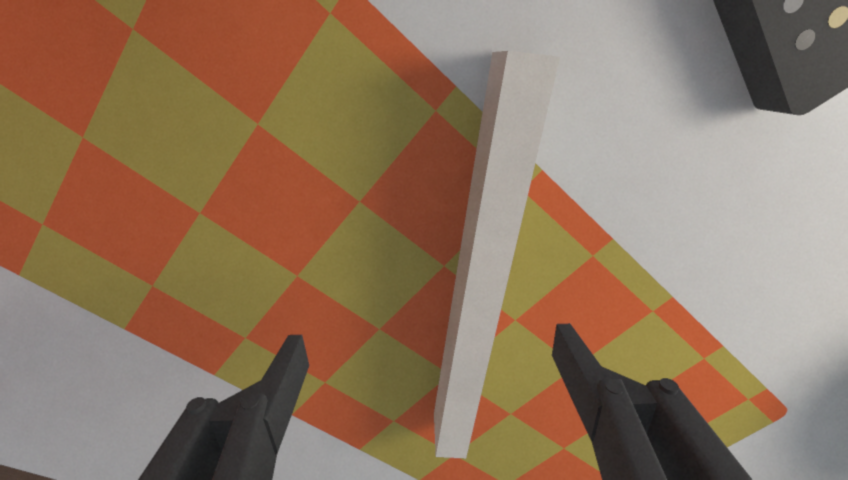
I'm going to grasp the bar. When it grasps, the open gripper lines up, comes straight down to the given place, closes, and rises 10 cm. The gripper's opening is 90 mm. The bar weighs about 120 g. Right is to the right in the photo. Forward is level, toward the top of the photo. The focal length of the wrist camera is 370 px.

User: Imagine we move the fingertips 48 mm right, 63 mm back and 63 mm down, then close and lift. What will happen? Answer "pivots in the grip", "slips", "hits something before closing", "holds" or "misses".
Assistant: holds
